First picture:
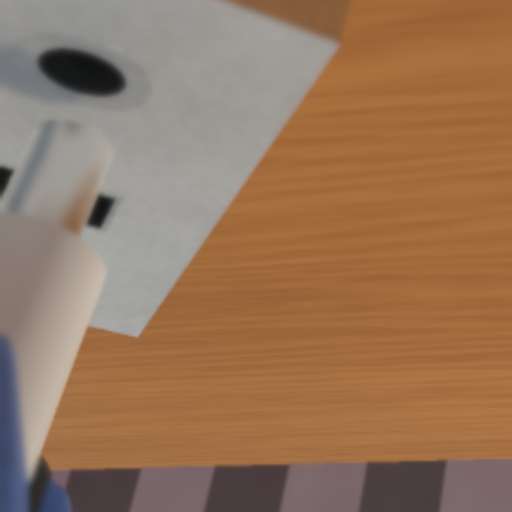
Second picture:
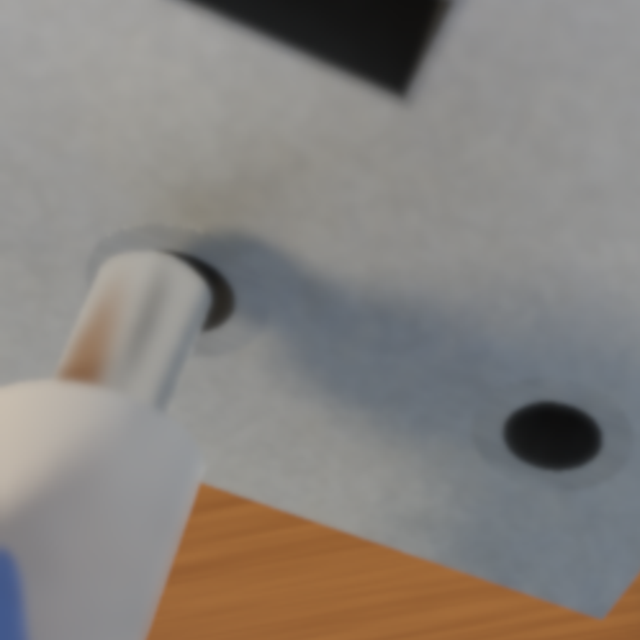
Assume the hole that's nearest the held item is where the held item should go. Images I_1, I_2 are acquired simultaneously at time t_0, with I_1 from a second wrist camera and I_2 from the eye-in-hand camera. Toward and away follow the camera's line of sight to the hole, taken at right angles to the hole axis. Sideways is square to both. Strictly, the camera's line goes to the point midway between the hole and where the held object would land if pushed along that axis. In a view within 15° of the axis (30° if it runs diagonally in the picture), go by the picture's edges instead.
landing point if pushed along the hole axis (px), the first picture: (89, 101)
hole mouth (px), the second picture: (179, 292)
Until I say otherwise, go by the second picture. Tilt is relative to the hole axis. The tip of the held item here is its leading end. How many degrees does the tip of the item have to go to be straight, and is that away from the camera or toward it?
8.8°, away from the camera
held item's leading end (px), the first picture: (76, 136)
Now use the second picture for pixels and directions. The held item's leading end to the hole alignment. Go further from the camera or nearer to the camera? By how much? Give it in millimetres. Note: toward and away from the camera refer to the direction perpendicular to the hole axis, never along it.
further, 4 mm
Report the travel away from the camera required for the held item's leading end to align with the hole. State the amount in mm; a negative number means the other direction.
4
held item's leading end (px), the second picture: (160, 276)
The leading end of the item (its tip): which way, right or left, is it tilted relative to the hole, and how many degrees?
Left, 2.9°
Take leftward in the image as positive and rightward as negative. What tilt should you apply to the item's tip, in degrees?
-2.9°
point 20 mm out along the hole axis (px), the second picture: (49, 569)
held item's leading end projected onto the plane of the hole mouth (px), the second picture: (178, 239)
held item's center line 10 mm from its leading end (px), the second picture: (98, 429)
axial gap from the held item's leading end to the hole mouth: 3 mm
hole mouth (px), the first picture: (82, 72)
